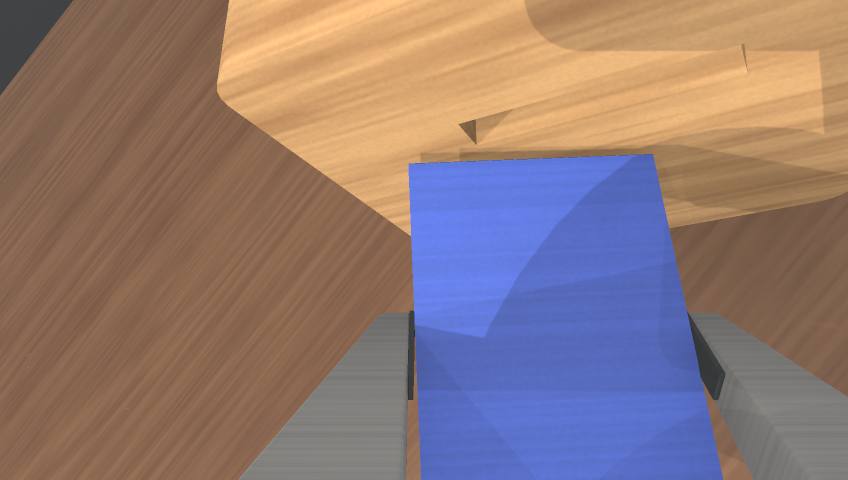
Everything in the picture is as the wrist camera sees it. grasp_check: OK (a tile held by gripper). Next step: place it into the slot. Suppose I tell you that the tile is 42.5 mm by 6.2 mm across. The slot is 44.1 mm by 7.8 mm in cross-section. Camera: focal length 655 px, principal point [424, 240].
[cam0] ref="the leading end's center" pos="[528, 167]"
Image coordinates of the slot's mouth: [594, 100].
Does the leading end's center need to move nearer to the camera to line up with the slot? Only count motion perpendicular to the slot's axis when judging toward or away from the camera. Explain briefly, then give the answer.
Leading end at [528, 167], slot at [594, 100]
Gap along the axis ≈ 3.9 mm
Pushed straight in, it lands at [527, 148]
Its miss has a component of 38.6 px further from the camera
Scale that way ≈ 3.14 px/mm
Offset = 38.6 / 3.14 = 12.3 mm
Answer: Yes
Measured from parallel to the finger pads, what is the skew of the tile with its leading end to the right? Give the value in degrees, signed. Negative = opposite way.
-3
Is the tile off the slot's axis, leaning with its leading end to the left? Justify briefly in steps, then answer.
Leading end at [528, 167]
50 mm back along its center line: [565, 463]
If it were straight, that would be at [548, 464]
The difference has a component of 16.8 px to the right
At about 6.9 px/mm, that's 16.8 / 6.9 = 2.4 mm
Its back end leans asin(2.4 / 50) = 3° that way, so its leading end points to the left
Answer: Yes
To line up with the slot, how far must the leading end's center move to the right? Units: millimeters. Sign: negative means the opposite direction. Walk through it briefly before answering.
Leading end at [528, 167], slot at [594, 100]
Gap along the axis ≈ 3.9 mm
Pushed straight in, it lands at [527, 148]
Its miss has a component of 71.0 px to the left
Scale that way ≈ 6.05 px/mm
Offset = 71.0 / 6.05 = 11.7 mm
Answer: 11.7
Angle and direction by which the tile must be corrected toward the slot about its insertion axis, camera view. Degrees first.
28° counterclockwise
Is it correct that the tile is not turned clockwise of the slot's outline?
No
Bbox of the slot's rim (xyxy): [458, 43, 747, 145]
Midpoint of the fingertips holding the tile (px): [546, 322]
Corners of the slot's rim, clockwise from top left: [458, 124], [744, 43], [747, 74], [476, 145]
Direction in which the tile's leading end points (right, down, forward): [-0.04, -0.91, 0.40]
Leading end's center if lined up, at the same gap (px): [596, 121]
